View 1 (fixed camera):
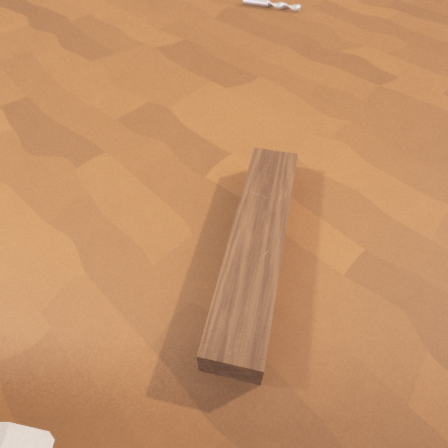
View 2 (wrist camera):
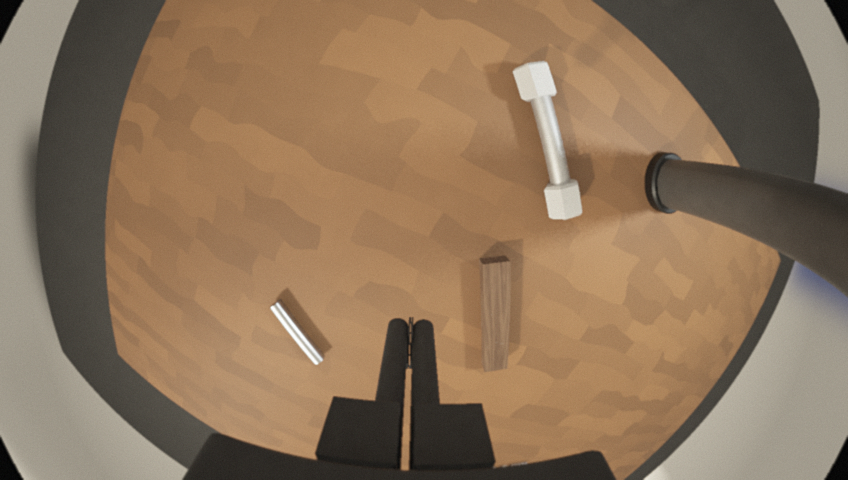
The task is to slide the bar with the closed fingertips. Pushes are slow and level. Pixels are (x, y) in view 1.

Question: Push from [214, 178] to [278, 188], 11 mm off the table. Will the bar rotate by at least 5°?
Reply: Yes
